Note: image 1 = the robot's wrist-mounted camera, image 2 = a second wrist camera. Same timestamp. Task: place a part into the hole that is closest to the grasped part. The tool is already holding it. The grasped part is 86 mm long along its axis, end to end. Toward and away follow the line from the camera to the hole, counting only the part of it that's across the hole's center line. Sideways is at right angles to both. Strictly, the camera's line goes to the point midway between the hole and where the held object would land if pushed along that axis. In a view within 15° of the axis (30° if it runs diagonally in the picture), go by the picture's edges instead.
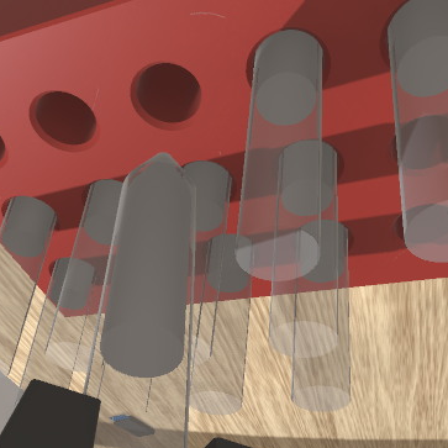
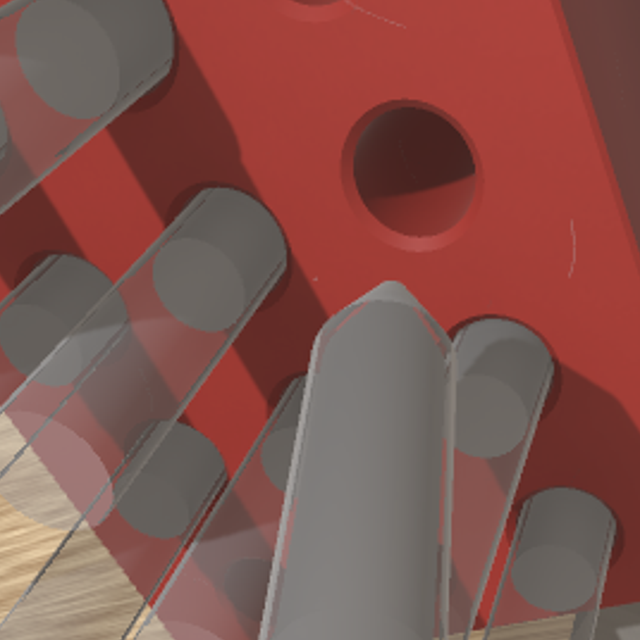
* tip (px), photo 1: [163, 160]
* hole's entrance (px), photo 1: [168, 97]
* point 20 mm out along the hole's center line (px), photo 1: [154, 163]
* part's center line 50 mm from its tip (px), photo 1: [140, 361]
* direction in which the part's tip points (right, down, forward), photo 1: [0.04, -0.77, 0.64]
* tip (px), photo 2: [391, 296]
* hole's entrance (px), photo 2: [411, 179]
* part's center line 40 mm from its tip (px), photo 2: [360, 583]
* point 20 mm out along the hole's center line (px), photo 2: [361, 258]
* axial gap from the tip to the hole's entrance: 23.1 mm
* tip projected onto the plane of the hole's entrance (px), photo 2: [445, 200]
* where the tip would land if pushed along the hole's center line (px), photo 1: [178, 82]
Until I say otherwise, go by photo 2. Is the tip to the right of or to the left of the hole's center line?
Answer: right
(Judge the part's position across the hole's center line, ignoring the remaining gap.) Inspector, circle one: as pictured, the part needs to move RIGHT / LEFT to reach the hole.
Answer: Left
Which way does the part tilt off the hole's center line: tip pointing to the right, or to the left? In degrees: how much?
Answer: left, 11.8 degrees
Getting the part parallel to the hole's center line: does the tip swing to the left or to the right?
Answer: right
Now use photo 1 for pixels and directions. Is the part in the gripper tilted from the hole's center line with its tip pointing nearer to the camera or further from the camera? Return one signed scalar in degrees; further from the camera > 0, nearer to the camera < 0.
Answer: 11.9
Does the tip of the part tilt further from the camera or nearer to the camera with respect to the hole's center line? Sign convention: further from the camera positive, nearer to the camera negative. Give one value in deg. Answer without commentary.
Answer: 11.9
